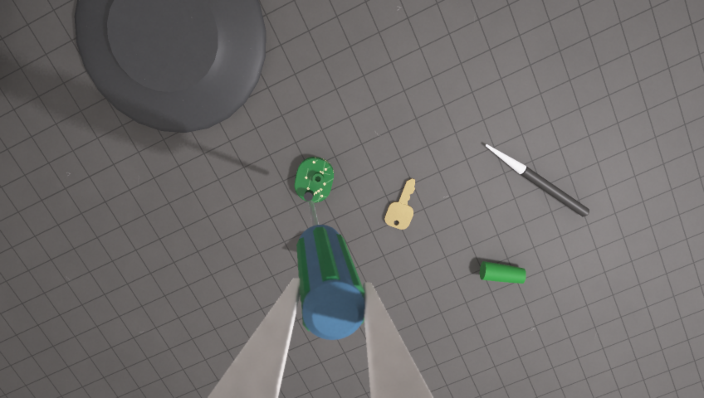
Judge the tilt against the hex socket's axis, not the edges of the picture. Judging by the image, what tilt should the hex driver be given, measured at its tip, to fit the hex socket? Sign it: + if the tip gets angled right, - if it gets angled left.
8°
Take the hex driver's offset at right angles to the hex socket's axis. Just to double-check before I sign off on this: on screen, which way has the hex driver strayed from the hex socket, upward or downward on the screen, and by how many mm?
Downward, 9.0 mm
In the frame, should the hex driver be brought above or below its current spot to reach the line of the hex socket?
Above
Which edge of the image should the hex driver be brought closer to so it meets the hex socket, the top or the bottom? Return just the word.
top
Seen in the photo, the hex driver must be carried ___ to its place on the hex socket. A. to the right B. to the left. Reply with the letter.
A
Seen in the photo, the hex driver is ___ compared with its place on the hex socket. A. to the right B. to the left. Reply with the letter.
B
